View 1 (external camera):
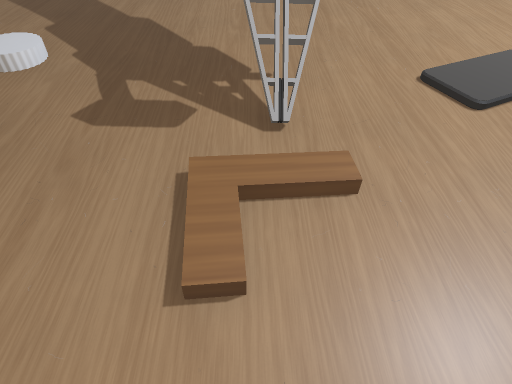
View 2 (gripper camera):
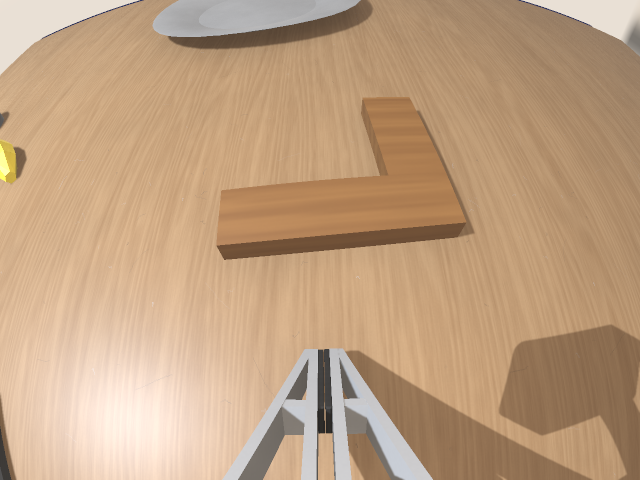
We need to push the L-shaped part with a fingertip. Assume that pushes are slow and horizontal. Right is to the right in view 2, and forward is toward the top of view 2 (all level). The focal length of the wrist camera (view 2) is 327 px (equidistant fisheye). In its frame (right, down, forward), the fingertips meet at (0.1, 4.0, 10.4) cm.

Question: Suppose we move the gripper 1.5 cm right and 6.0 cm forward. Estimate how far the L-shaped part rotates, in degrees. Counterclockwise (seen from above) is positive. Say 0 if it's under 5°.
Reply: 0

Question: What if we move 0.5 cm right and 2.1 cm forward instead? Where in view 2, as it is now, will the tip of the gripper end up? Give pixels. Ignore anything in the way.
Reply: (337, 302)
